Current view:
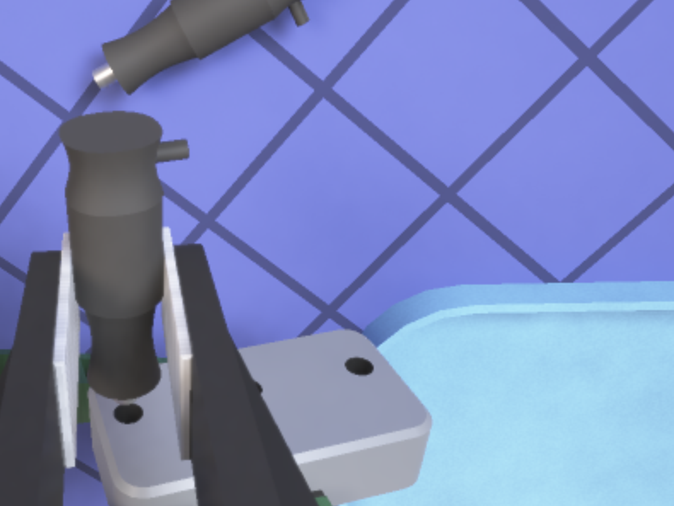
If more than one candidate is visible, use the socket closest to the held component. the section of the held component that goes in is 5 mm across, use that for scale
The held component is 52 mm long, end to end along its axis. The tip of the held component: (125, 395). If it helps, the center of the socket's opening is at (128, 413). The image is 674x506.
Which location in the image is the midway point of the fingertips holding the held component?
(118, 275)
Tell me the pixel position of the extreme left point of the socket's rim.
(113, 413)
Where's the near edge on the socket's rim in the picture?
(128, 423)
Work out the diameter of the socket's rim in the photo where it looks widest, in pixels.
29
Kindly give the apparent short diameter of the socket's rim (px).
20
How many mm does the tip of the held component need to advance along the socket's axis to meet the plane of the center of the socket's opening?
11.2 mm
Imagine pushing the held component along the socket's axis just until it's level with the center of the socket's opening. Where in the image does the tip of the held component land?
(127, 439)
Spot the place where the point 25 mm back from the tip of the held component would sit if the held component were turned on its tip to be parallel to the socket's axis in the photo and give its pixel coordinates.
(119, 282)
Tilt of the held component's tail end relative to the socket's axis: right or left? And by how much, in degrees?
0°
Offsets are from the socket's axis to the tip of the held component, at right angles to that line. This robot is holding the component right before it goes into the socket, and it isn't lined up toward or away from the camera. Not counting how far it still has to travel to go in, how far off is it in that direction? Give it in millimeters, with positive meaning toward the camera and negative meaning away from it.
+7.0 mm
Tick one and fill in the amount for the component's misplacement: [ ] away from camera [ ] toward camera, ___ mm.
Toward camera, 7.0 mm
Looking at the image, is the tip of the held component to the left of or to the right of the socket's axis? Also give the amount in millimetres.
0.4 mm left
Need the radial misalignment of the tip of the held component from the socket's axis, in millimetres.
7.0
